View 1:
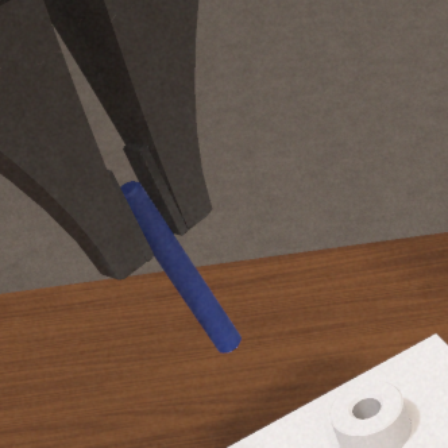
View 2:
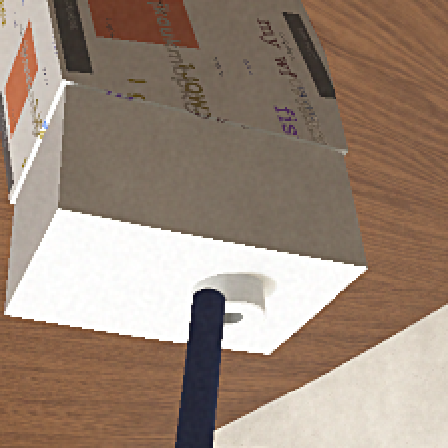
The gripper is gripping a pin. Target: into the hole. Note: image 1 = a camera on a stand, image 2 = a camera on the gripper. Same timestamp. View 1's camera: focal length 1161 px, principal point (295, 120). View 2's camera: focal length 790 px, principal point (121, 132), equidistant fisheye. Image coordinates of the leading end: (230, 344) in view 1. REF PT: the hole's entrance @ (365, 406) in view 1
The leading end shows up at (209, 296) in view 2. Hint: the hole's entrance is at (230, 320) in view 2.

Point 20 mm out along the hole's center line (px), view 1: (339, 330)
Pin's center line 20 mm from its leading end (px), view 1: (185, 277)
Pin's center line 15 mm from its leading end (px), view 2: (201, 372)
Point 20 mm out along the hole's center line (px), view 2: (236, 409)
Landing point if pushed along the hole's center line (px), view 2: (205, 246)
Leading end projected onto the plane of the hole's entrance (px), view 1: (244, 380)
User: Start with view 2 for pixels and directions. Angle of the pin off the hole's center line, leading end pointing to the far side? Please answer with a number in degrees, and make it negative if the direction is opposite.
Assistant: 6
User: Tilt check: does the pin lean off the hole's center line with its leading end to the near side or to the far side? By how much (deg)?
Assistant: 6° to the far side
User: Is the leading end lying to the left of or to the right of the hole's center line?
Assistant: Left
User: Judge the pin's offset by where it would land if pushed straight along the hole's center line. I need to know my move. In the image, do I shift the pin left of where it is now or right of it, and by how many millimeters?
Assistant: Right of it, 4 mm
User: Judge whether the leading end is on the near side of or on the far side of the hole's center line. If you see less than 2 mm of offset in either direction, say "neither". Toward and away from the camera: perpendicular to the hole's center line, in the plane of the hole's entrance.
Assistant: Near side
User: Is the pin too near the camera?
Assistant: Yes
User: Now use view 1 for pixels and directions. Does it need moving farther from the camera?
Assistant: No.
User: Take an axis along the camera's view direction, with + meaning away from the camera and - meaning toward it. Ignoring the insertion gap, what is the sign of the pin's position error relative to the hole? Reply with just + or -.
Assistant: +
